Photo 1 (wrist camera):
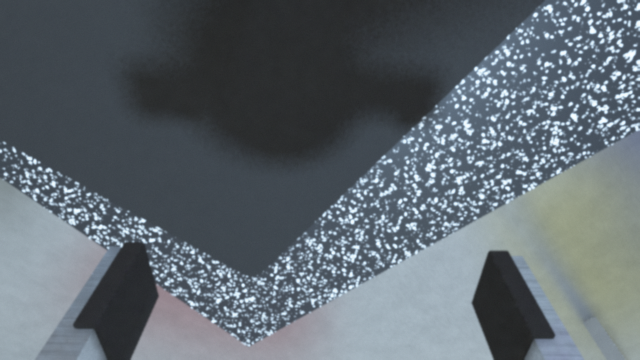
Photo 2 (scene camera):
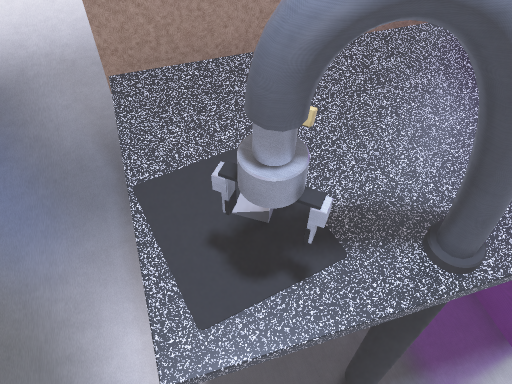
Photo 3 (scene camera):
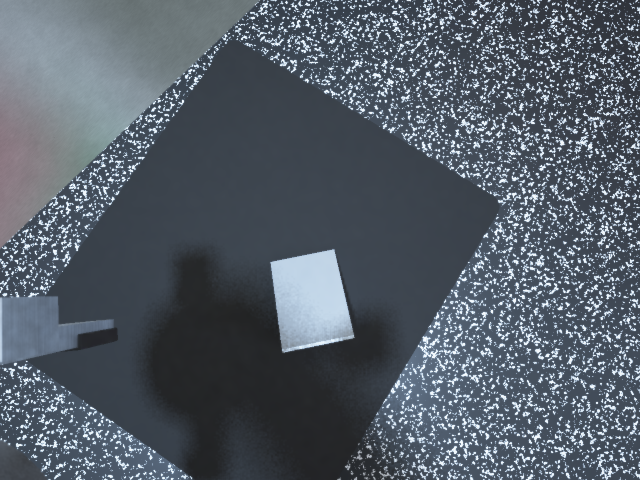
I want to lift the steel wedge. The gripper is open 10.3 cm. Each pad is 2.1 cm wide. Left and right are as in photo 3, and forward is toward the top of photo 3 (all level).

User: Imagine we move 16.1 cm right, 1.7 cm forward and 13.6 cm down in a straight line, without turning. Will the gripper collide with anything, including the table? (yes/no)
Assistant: yes
